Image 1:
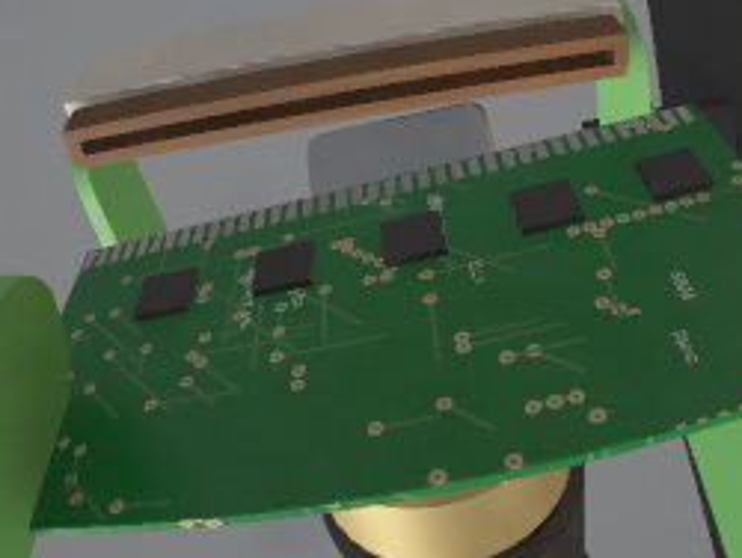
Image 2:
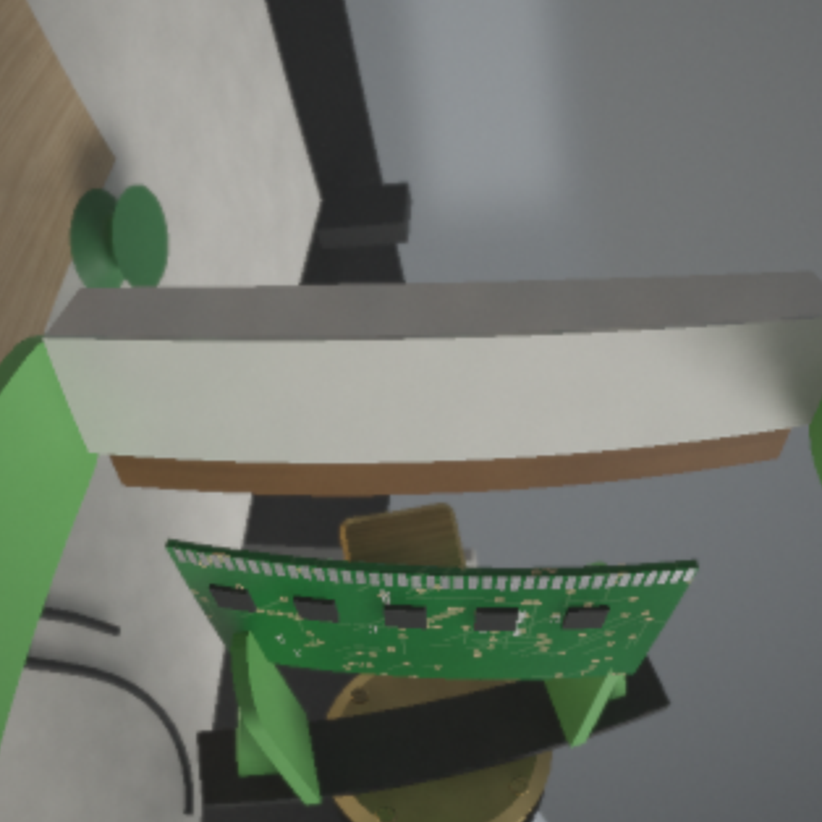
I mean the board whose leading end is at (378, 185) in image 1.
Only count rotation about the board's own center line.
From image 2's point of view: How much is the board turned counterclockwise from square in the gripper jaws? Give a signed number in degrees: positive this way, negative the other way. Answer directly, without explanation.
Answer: -16
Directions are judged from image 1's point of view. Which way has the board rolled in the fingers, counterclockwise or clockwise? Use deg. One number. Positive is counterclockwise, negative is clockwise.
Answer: 16
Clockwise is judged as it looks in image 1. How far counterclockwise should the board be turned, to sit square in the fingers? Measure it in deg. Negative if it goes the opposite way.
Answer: -16
